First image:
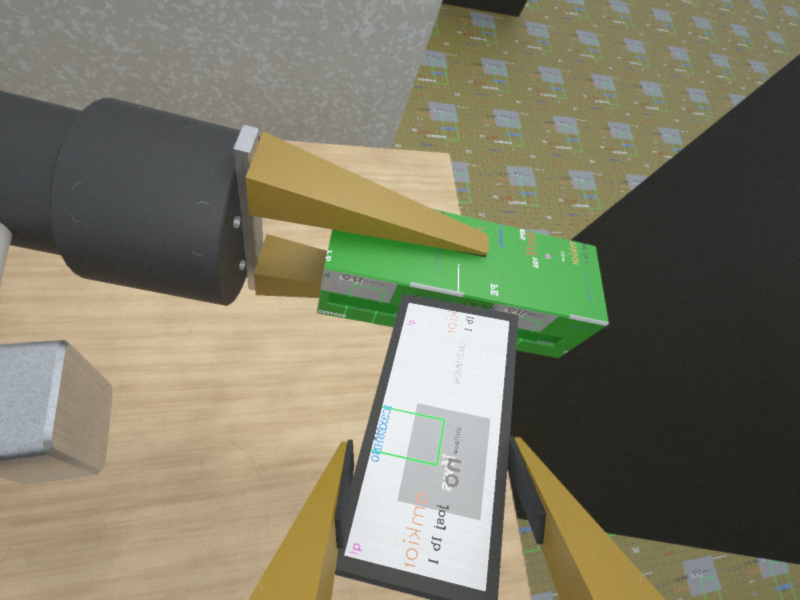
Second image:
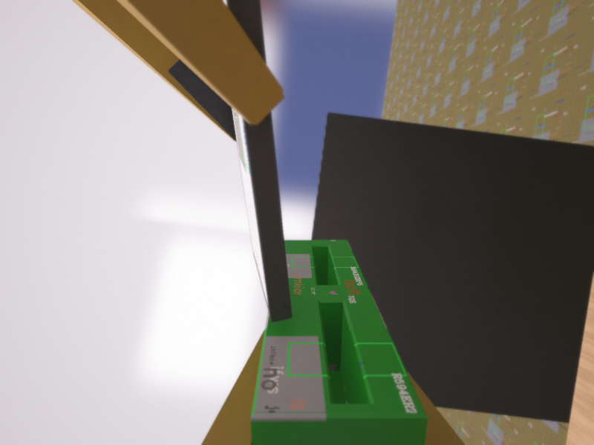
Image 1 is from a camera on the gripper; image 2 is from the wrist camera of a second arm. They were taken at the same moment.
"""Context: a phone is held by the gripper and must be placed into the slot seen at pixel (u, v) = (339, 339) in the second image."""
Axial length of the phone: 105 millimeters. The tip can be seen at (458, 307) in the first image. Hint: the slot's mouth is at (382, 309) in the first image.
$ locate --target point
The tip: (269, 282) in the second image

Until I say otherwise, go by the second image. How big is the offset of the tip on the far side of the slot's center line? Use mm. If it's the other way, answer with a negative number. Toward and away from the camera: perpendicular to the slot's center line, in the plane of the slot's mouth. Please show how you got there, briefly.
The second image: tip at (269, 282), slot at (339, 339)
The first image: tip at (458, 307), slot at (382, 309)
Let g be the gap along the axis, d the offset away from the second image's camera, and s the offset to the right in the second image
s ≈ -25.2 mm
In the second image it looks 19.3 mm out along the axis: 0.82 g + 0.57 d + 0.08 s = 19.3
In the first image it looks 32.3 mm across the axis (right is positive): 0.99 d - 0.16 s = 32.3
Solving: g = 6.1 mm, d = 28.6 mm
Answer: +28.6

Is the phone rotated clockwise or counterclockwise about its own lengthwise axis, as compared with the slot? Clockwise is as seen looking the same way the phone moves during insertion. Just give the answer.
counterclockwise

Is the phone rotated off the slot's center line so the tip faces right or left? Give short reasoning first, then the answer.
Tip at (269, 282)
50 mm back along its center line: (254, 161)
If it were straight, that would be at (266, 157)
The difference has a component of 10.2 px left
At about 2.82 px/mm, that's 10.2 / 2.82 = 3.6 mm
Its back end leans asin(3.6 / 50) = 4° that way, so its tip points right
Answer: right

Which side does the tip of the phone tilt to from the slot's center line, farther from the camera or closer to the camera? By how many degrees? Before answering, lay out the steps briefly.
If it were straight, the phone would be seen about 64° from end-on
It's seen about 56° from end-on
Its back end leans 64 - 56 = 8° closer to the camera, so its tip points farther from the camera
Answer: farther, 8°

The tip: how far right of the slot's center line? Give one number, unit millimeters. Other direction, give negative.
-25.2

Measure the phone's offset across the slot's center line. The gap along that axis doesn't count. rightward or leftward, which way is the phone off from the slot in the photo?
leftward

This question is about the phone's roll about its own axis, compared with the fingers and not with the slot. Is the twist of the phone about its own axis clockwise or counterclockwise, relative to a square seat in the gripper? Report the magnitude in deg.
clockwise, 1°
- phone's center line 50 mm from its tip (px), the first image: (440, 417)
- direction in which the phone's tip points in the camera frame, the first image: [0.21, -0.78, 0.58]
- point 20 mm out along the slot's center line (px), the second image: (341, 283)
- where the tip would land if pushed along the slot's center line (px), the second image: (270, 296)
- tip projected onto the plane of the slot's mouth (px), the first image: (459, 295)

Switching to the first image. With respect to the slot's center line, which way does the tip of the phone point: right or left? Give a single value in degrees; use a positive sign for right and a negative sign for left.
+8

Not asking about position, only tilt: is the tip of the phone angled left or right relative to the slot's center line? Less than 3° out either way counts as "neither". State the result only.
right
